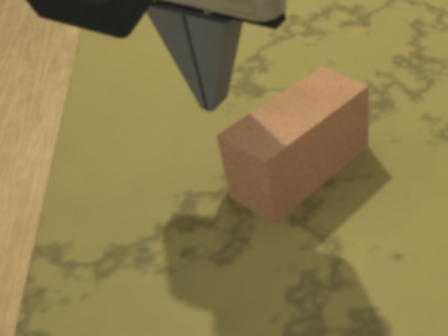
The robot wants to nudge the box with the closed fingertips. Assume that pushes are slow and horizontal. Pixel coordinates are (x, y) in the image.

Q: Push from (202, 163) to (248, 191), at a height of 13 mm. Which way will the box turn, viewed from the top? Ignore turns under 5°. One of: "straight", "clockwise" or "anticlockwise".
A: anticlockwise
